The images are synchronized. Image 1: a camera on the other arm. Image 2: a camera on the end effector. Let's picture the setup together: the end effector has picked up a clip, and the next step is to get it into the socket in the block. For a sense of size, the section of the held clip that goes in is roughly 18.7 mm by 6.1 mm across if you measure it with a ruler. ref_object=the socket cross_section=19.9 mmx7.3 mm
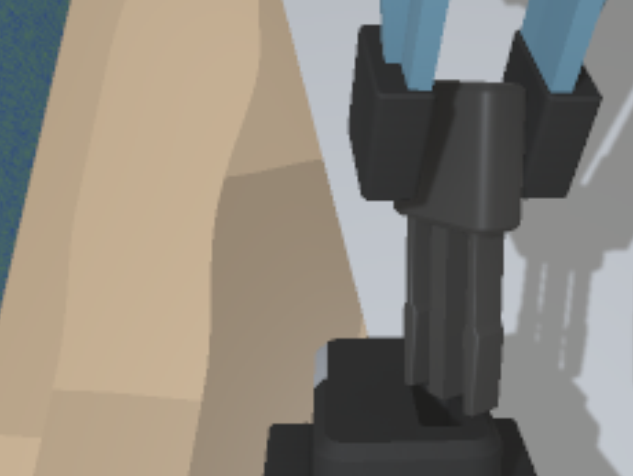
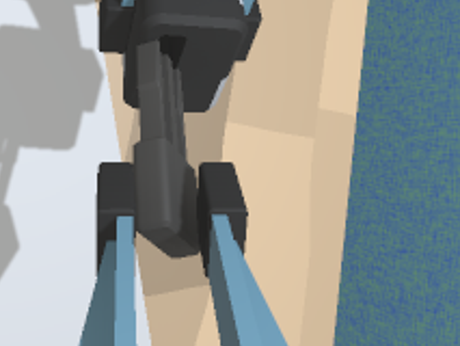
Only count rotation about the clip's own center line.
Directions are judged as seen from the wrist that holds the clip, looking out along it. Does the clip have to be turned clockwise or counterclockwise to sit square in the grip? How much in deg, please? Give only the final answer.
clockwise, 25 deg
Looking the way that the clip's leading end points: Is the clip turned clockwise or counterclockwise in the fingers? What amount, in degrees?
counterclockwise, 25 deg
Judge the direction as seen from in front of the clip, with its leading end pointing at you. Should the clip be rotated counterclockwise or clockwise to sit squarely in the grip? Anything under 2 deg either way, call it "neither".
counterclockwise
